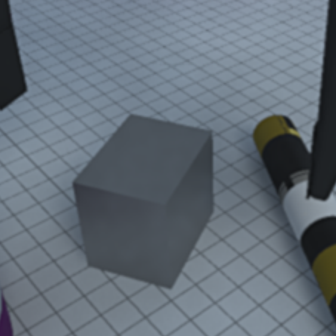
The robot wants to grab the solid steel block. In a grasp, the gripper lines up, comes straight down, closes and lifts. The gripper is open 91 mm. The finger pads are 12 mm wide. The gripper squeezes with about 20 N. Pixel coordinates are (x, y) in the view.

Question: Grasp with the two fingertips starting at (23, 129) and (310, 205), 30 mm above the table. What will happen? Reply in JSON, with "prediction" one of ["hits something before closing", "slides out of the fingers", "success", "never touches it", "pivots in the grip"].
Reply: {"prediction": "success"}
